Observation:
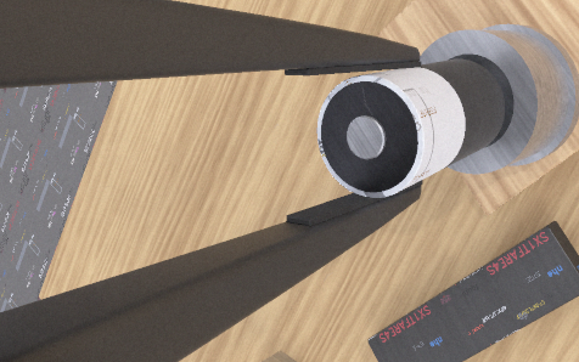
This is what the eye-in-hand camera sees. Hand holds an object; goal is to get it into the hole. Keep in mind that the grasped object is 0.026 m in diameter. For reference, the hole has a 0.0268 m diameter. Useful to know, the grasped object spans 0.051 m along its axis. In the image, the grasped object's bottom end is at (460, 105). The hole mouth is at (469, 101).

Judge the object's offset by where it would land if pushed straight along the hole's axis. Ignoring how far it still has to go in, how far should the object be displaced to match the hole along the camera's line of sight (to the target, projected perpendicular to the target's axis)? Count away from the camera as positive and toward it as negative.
-1.2 mm
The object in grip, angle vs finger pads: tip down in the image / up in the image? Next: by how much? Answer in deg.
up, 2°
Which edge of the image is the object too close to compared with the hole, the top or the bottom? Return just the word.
bottom
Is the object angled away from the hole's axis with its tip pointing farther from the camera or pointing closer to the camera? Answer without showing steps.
farther
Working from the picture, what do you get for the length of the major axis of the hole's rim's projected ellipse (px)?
96 px
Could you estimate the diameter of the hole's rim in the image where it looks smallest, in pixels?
85 px
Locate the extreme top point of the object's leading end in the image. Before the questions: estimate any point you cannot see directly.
(450, 59)
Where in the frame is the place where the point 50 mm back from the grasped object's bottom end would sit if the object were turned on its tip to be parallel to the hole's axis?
(353, 126)
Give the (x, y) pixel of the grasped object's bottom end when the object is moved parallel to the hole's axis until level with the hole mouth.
(465, 104)
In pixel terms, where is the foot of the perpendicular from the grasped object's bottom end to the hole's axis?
(464, 102)
